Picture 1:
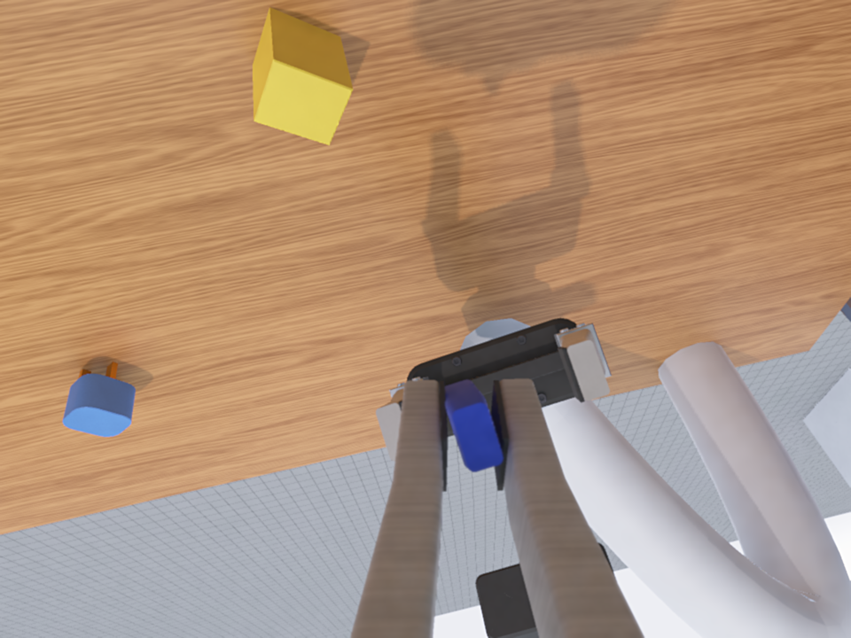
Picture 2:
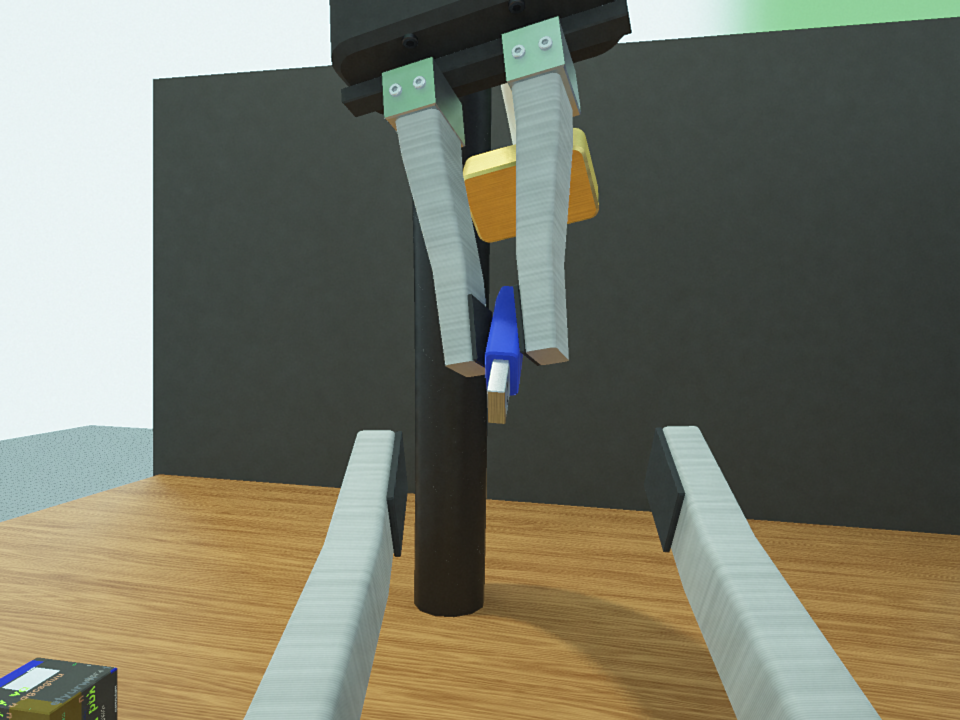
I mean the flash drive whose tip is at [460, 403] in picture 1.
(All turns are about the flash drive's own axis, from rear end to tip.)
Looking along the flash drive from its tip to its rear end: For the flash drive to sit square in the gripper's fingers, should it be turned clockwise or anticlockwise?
anticlockwise
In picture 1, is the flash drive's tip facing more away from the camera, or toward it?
away
